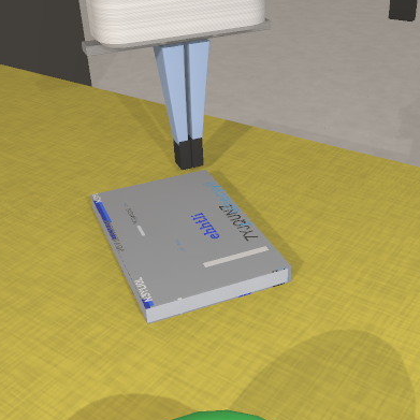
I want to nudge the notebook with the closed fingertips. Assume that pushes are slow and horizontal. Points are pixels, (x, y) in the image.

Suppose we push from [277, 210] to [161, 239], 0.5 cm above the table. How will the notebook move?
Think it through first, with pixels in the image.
In the image, it goes mostly left.
The center of mass is at [181, 234].
The push's line passes through the center of mass.
Pushing left, through the center of mass, slides it with almost no turn.
Answer: It slides along with almost no turn.
